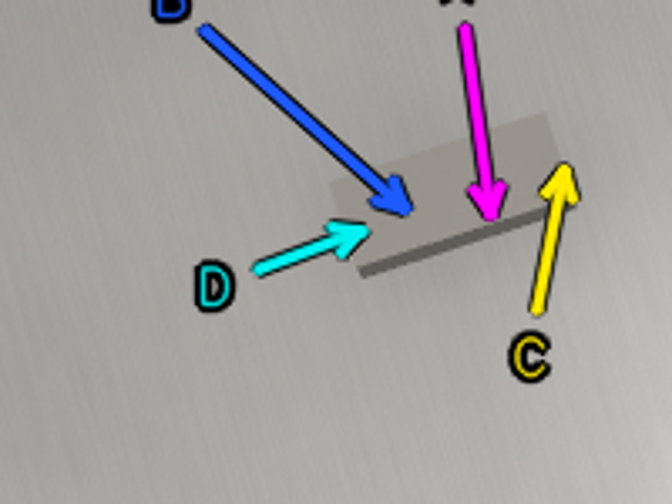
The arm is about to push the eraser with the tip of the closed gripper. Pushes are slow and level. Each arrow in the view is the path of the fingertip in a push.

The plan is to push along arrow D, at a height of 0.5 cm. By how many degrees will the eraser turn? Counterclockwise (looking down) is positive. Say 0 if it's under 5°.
0
